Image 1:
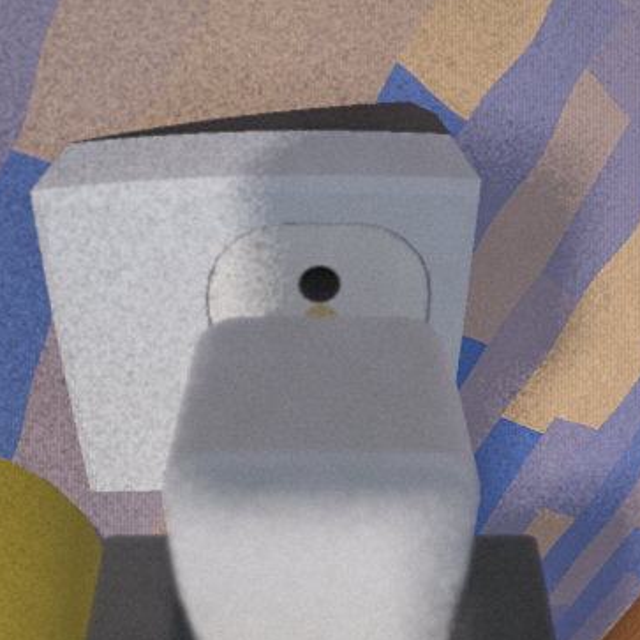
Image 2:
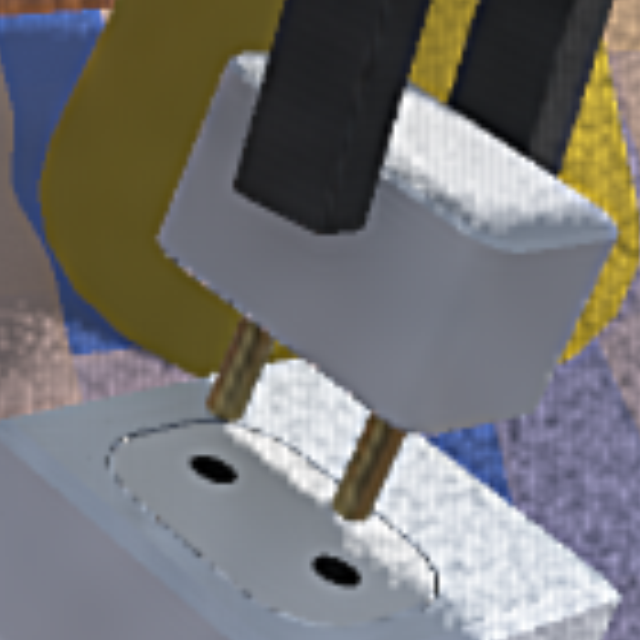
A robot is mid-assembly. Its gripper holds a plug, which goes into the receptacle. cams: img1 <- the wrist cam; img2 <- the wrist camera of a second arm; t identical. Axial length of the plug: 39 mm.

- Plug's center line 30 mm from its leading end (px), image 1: (320, 554)
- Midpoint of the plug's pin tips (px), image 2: (284, 462)
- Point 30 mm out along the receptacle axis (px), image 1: (330, 499)

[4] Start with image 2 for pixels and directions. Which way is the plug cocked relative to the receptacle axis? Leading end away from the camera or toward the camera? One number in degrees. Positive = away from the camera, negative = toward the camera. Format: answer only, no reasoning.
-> -2
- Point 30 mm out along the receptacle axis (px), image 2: (372, 279)
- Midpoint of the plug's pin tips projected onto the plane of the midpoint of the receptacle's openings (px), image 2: (264, 512)
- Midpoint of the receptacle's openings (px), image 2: (273, 519)

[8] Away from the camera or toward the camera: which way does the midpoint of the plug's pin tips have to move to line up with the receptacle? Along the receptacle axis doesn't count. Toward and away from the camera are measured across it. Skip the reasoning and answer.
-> Toward

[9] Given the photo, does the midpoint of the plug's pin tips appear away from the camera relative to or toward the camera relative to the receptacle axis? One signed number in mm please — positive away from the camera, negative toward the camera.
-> 1
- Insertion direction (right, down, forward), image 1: [-0.04, -0.69, 0.72]
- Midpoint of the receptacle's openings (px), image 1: (318, 348)
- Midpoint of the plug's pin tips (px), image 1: (320, 383)
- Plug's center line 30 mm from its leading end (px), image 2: (391, 217)

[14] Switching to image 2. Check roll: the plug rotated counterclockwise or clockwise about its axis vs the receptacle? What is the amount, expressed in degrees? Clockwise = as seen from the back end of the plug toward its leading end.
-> Counterclockwise, 1°
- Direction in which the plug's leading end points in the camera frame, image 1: [0.00, -0.69, 0.72]
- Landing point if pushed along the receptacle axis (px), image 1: (318, 357)
